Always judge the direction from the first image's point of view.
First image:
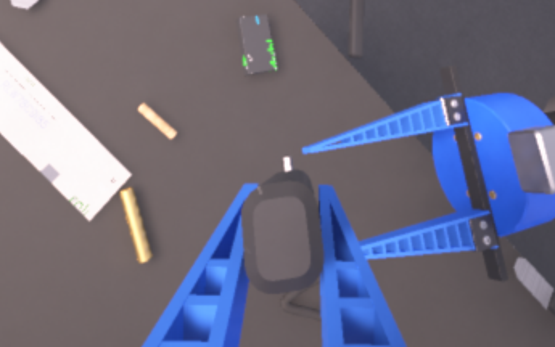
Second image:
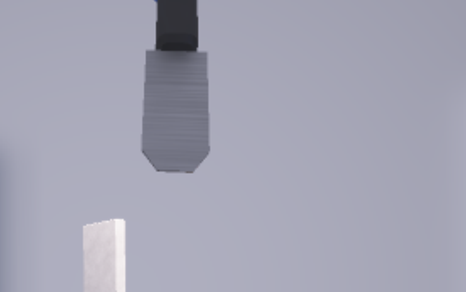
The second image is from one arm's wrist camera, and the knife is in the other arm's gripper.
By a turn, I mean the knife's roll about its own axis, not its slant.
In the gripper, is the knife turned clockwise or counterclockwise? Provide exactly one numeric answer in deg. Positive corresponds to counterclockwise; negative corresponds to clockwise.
9
